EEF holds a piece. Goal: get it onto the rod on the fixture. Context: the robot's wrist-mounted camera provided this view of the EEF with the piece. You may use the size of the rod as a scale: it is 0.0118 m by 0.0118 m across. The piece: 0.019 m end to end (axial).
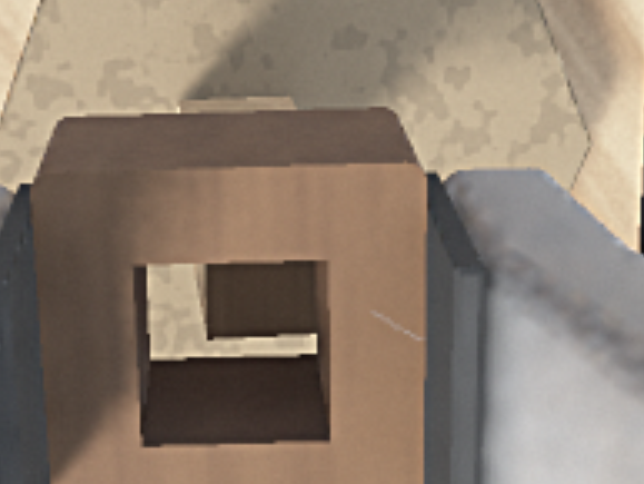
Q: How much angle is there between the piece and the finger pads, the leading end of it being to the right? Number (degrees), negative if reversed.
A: 0
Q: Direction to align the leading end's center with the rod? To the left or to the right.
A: Right
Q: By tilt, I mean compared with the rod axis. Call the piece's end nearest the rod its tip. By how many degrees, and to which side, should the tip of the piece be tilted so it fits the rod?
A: 4° to the left
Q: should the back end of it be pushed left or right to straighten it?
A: right
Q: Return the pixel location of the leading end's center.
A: (231, 277)
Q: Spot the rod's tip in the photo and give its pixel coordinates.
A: (275, 269)
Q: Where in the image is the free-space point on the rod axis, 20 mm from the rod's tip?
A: (302, 348)
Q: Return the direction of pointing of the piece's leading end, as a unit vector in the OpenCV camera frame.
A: [-0.01, -0.35, 0.94]
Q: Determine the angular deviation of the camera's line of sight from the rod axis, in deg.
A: 18 degrees
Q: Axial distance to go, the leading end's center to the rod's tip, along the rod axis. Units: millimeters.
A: 1 mm
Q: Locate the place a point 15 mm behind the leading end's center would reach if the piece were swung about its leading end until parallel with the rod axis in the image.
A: (246, 335)
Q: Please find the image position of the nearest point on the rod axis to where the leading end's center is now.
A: (276, 273)
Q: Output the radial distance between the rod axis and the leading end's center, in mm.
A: 4 mm
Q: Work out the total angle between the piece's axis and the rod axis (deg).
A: 4 degrees
